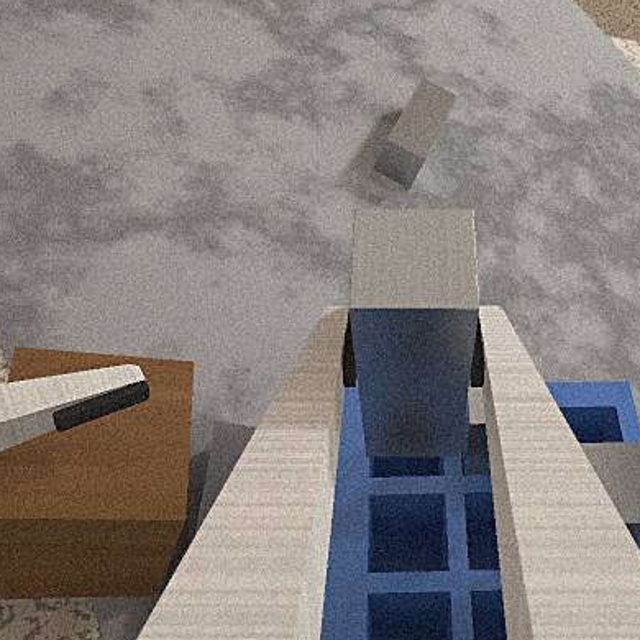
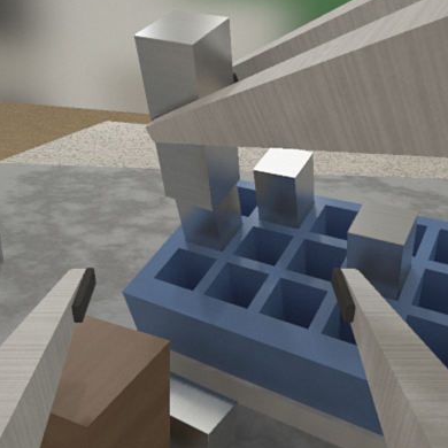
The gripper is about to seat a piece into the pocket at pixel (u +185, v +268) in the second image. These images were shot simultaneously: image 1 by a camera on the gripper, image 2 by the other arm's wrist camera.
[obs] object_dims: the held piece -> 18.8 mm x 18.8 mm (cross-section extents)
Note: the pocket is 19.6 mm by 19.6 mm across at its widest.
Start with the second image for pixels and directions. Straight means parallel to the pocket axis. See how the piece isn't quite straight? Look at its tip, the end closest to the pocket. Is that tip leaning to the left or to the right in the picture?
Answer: Left

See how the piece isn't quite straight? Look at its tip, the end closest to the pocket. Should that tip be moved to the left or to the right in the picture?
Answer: Right

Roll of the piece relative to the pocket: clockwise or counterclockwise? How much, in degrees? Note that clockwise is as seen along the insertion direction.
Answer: 1 degree clockwise

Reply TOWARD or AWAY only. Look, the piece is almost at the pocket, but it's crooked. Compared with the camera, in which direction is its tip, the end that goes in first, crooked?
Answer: AWAY

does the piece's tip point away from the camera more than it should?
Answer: yes

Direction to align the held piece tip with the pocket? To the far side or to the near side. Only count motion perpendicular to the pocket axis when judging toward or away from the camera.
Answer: Far side

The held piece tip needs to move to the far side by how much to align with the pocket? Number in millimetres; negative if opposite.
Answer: 9.7

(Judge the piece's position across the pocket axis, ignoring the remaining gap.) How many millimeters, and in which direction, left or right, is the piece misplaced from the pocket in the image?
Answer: 13.6 mm, right

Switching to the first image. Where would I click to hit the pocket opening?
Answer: [406, 442]

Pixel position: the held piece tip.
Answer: [412, 414]

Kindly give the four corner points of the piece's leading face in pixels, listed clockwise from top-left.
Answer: [369, 374], [456, 374], [459, 457], [366, 457]

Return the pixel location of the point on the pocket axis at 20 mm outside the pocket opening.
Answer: [405, 404]

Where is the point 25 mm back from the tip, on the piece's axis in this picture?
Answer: [413, 355]

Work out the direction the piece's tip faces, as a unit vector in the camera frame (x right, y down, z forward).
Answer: [0.00, 0.59, 0.81]

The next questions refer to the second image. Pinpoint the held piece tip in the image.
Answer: [203, 187]

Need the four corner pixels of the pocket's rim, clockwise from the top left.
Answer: [178, 247], [217, 259], [193, 291], [153, 278]

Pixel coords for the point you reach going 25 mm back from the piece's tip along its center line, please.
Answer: [194, 124]

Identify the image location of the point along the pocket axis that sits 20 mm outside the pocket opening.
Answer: [175, 232]

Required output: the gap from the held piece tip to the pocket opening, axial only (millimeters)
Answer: 44.4

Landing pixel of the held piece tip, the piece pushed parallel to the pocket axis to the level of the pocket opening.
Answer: [221, 276]

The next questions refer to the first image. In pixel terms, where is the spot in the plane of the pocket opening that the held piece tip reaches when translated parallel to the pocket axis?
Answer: [412, 501]

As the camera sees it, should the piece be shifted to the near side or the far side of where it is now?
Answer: the far side

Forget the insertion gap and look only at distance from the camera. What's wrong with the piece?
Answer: Too close to the camera.
